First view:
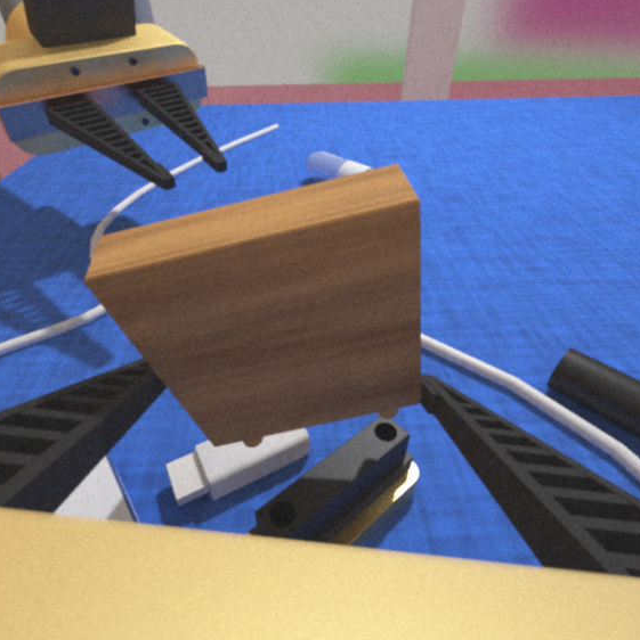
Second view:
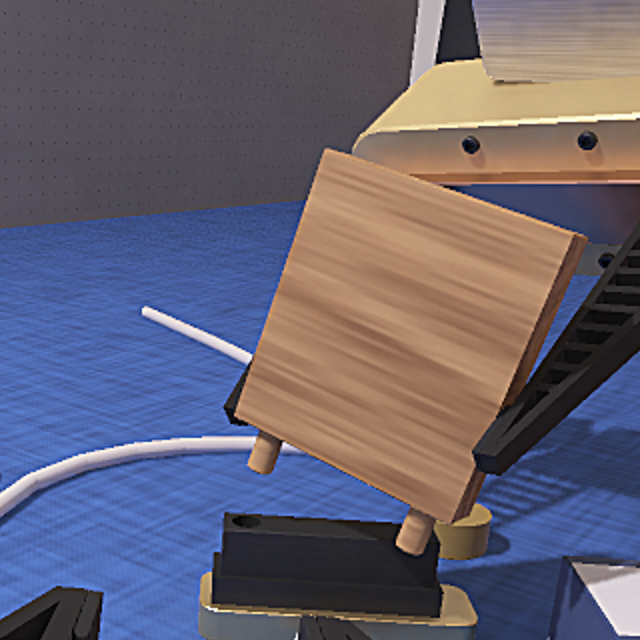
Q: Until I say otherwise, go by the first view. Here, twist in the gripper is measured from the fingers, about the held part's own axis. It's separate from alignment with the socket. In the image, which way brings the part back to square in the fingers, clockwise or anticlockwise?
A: clockwise
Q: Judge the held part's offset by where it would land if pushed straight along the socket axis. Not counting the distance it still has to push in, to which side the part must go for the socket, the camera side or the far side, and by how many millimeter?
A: To the camera side, 9.2 mm.
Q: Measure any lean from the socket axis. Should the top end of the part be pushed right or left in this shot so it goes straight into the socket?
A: Right.
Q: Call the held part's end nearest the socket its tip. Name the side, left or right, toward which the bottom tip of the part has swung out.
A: right
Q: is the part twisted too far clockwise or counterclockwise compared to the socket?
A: clockwise
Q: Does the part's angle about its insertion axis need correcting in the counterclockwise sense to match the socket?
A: Yes.
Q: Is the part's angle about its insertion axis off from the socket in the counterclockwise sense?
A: No.
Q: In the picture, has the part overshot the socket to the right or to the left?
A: It has overshot to the left.
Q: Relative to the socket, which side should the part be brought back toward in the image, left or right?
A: Right
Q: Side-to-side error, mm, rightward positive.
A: -6.4 mm
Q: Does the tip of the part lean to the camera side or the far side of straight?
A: It leans to the far side, by 10°.
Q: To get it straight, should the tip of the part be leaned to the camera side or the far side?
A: Lean it 10° to the camera side.
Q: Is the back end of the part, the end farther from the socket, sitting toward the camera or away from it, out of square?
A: Toward the camera
